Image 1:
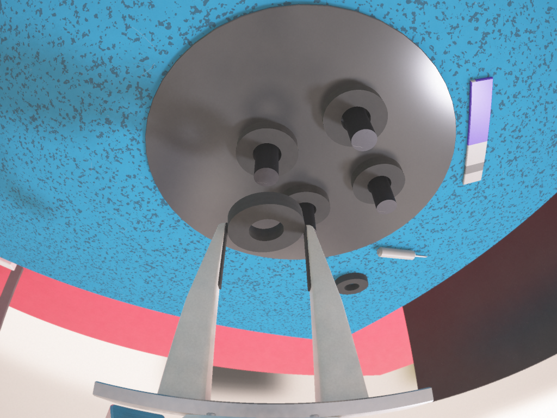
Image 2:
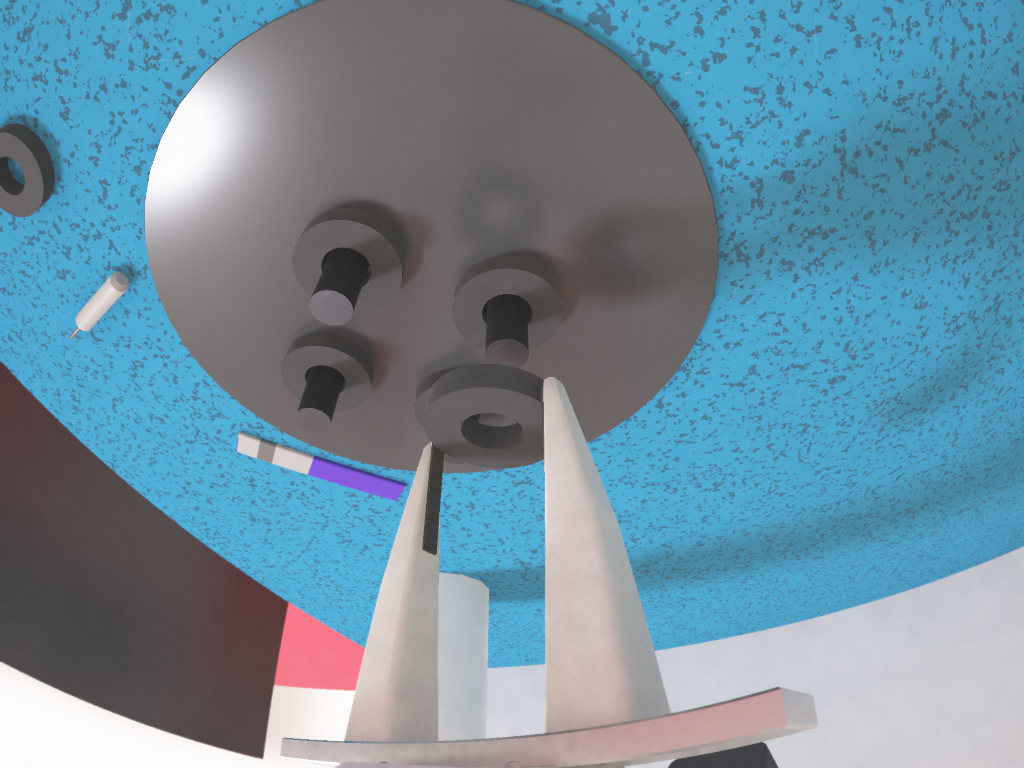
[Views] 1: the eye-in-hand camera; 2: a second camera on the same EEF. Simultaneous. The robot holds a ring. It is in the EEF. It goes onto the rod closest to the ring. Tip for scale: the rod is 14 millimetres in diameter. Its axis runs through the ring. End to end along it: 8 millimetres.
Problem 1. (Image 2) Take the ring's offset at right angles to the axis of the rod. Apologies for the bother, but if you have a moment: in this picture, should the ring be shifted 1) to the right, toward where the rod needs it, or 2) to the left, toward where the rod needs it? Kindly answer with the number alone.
1
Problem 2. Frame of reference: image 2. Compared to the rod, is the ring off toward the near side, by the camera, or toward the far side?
Toward the near side, 3.6 mm.
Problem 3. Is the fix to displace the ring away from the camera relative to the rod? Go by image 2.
Yes
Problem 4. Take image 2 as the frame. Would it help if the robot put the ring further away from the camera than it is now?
Yes
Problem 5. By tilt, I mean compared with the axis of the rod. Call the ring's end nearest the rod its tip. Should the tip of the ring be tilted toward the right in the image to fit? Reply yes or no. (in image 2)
no
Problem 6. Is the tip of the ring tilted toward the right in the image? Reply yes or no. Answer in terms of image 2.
yes
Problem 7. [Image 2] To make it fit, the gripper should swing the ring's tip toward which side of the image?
Left
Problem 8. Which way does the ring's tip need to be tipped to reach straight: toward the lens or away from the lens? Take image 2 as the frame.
Away from the lens, by 4°.
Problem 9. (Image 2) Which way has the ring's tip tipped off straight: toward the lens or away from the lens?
Toward the lens, by 4°.
